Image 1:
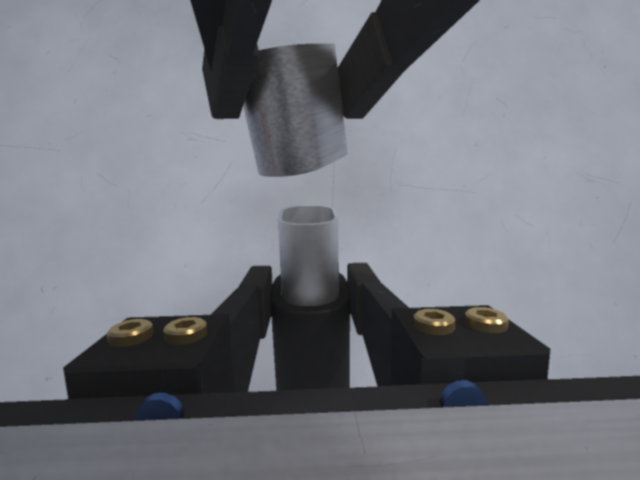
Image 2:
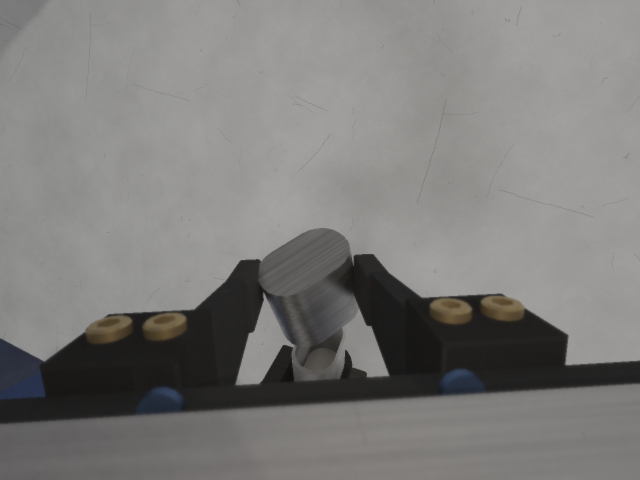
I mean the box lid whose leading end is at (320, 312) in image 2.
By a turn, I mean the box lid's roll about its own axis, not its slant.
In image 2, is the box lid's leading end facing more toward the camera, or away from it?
away
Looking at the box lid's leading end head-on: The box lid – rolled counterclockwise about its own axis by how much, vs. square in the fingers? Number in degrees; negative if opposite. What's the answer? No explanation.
-32
